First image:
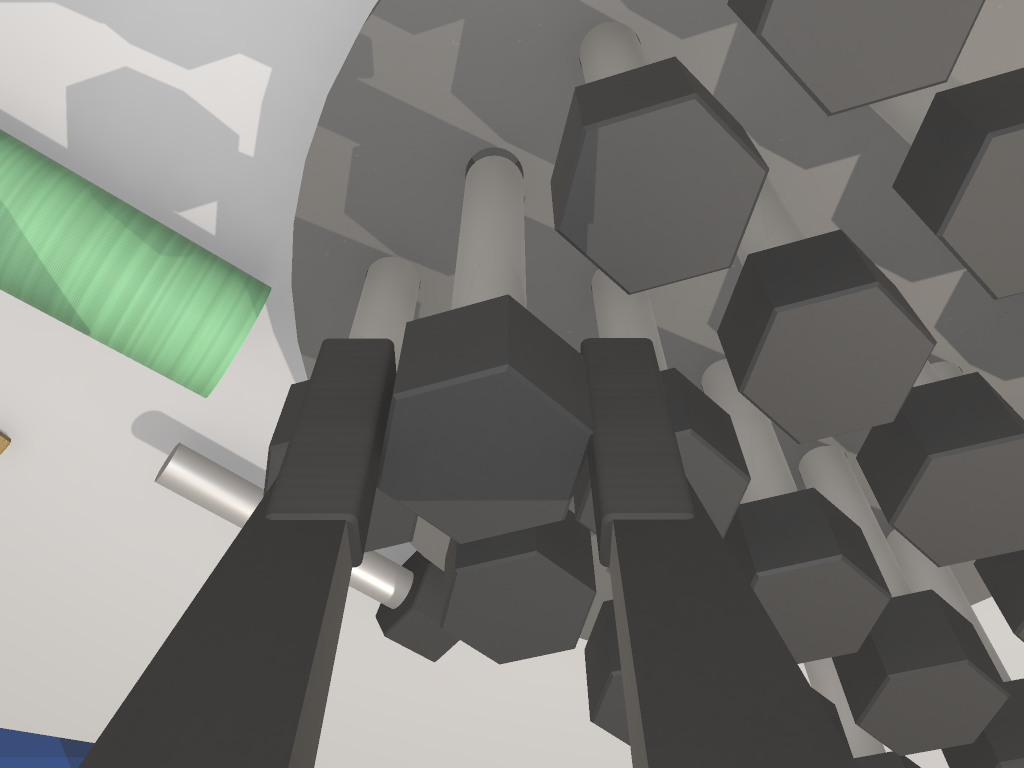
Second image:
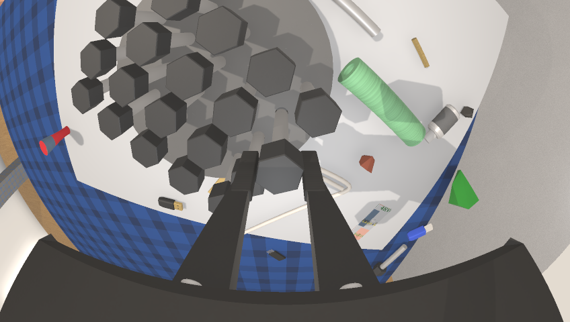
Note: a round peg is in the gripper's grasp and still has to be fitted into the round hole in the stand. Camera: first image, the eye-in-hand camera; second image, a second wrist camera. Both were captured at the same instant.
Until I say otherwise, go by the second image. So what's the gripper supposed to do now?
It's lined up and straight, so push it straight in.
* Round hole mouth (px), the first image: [494, 175]
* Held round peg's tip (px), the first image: [494, 183]
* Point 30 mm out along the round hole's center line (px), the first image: [491, 240]
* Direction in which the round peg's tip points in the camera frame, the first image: [0.00, -0.54, 0.84]
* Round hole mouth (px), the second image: [281, 113]
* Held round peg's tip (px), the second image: [281, 114]
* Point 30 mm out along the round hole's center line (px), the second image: [281, 126]
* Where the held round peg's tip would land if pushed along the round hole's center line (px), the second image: [281, 113]
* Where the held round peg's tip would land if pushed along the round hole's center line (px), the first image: [494, 175]
